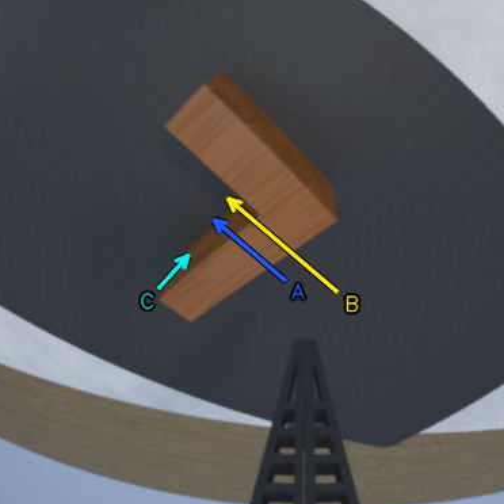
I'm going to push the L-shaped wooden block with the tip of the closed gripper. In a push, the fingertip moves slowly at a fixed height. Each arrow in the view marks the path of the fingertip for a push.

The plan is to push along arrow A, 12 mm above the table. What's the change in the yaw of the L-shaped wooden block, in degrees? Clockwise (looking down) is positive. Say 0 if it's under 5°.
27
